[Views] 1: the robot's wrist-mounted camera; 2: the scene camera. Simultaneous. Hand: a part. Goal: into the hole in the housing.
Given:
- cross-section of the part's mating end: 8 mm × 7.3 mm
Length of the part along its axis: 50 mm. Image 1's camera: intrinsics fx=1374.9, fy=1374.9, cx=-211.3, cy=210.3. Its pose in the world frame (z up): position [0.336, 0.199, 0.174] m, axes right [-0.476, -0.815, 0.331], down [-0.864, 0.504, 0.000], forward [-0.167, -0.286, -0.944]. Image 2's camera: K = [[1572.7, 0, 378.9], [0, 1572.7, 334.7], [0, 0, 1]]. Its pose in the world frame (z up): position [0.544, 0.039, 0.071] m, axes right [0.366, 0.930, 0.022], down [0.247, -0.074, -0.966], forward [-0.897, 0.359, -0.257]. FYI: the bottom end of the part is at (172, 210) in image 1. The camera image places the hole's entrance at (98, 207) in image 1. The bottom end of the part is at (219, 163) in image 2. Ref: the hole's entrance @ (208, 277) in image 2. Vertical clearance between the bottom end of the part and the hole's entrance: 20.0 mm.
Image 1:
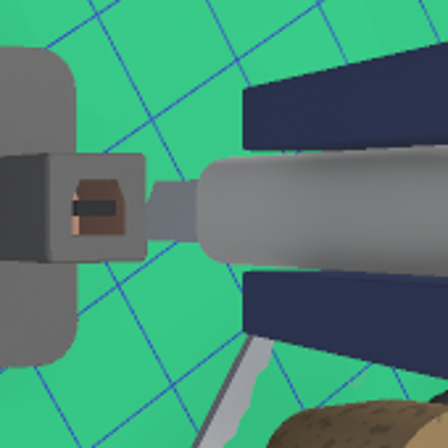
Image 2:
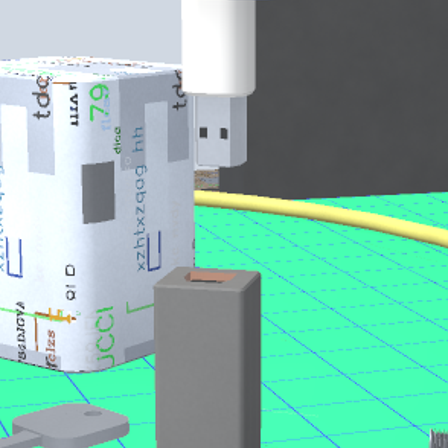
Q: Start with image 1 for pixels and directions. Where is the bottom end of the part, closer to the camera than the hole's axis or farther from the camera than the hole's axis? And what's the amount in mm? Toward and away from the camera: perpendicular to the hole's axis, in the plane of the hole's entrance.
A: 1.9 mm closer

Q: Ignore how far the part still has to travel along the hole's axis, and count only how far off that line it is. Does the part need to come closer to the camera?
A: No.

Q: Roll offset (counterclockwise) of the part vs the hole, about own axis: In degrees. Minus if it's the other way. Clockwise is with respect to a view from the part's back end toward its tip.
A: -1

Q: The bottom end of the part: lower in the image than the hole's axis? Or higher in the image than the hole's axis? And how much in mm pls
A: 0.4 mm lower

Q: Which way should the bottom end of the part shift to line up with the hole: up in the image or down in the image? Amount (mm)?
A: 0.4 mm up
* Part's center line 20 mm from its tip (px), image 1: (281, 210)
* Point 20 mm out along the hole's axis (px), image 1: (186, 207)
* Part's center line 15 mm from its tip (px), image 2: (219, 75)
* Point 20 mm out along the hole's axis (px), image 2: (207, 163)
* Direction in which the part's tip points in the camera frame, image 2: [-0.02, 0.97, 0.26]
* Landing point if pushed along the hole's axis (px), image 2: (219, 277)
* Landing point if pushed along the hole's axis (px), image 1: (86, 210)

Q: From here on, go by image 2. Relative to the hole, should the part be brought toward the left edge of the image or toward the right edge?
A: It should be brought toward the left edge.
